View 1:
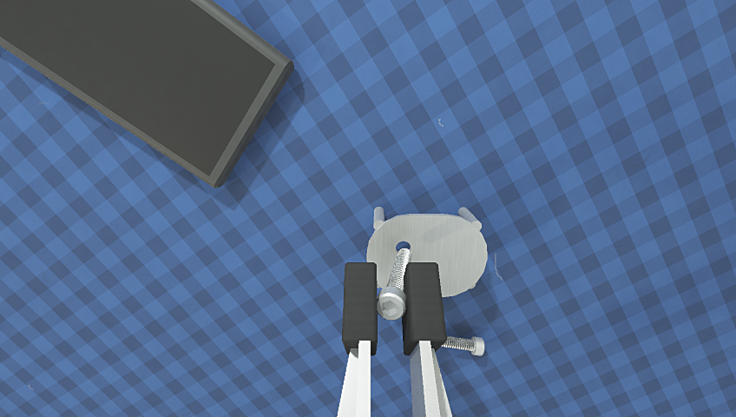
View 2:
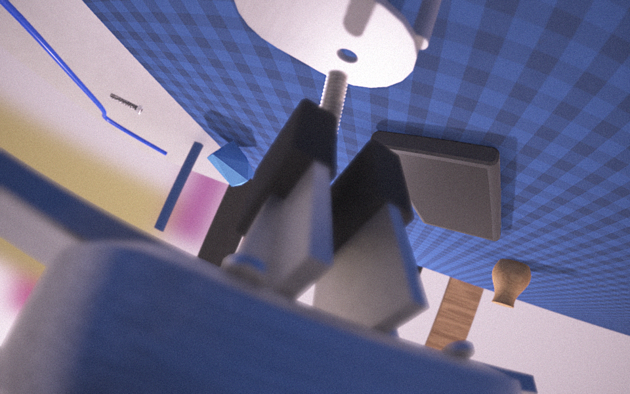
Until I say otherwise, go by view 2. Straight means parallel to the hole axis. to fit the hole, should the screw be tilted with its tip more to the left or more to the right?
right
